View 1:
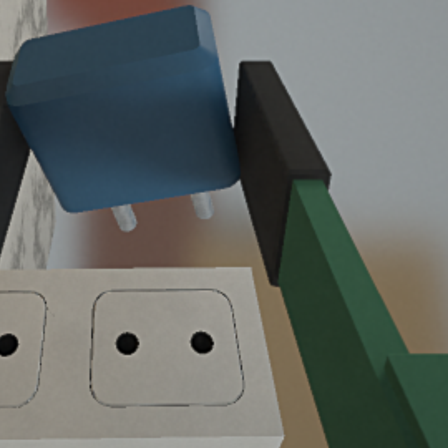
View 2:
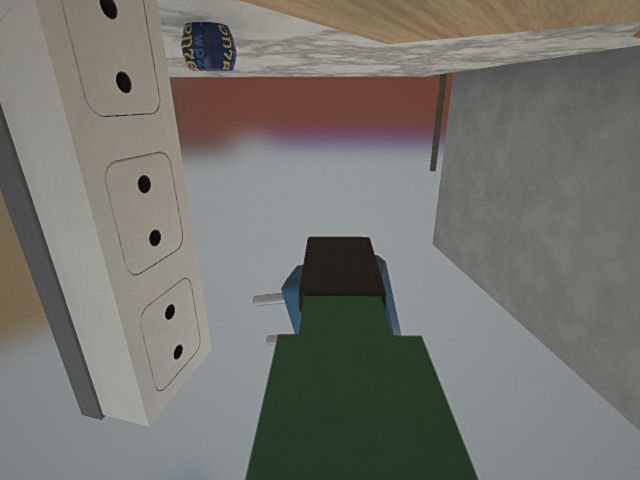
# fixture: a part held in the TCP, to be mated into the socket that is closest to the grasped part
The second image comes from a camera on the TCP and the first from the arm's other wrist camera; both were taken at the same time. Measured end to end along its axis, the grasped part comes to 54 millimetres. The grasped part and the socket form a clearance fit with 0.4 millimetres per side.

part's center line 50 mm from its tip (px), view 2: (381, 312)

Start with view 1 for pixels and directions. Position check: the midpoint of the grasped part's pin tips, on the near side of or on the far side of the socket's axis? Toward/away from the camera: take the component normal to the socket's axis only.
far side

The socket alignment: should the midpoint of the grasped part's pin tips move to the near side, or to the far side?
near side
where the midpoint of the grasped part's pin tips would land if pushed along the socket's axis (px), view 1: (161, 287)
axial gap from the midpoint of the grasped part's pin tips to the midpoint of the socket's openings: 30 mm
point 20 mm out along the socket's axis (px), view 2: (220, 340)
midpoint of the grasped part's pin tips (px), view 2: (261, 321)
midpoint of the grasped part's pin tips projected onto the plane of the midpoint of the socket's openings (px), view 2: (196, 311)
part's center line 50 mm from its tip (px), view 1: (110, 61)

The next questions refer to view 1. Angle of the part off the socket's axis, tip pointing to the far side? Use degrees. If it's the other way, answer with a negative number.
+2.3
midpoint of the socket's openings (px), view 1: (164, 343)

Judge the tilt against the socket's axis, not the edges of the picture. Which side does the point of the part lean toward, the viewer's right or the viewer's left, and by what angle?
The viewer's right, 14.4°

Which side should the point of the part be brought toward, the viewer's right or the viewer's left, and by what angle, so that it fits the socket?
The viewer's left, 14.4°
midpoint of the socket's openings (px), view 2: (174, 332)
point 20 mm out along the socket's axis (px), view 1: (168, 300)
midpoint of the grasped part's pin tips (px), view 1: (166, 219)

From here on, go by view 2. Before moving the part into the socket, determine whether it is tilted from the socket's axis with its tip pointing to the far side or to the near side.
far side

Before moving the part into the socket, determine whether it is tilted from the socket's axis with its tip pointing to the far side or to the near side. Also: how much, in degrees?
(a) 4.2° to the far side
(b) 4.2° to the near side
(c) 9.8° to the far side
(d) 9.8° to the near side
c
